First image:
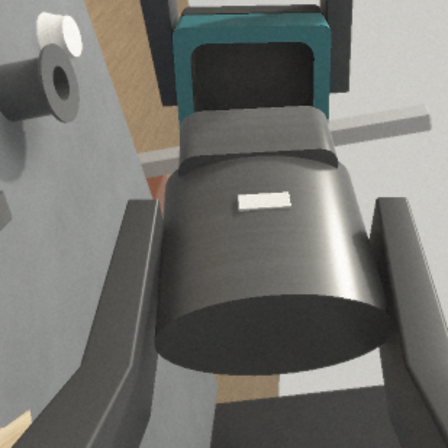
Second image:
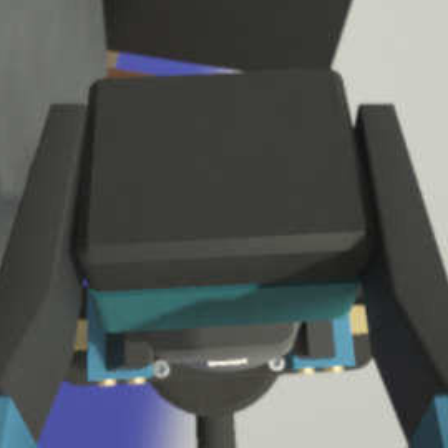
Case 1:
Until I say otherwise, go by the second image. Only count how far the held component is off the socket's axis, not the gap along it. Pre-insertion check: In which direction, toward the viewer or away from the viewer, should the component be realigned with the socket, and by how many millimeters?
Toward the viewer, 2.9 mm
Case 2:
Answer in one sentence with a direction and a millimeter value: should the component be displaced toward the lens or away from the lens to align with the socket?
It should be displaced 2.9 mm toward the lens.
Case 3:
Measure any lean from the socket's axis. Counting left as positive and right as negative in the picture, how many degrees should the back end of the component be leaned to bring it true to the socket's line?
2°
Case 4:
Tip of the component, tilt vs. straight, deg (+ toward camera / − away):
12°
